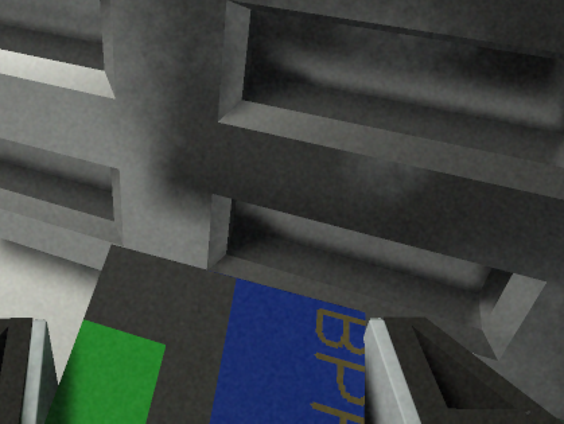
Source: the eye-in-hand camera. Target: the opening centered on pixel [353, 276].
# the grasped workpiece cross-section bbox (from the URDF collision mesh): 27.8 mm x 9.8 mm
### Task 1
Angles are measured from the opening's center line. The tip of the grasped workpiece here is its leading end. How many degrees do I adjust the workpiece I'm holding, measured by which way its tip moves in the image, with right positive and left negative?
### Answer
2°
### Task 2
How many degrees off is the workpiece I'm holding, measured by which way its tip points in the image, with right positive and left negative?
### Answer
-2°
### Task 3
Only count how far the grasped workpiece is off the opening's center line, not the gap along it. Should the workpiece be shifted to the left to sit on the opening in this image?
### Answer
No
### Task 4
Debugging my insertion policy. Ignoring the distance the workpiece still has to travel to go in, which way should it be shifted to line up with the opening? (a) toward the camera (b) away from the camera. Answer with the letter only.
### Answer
a
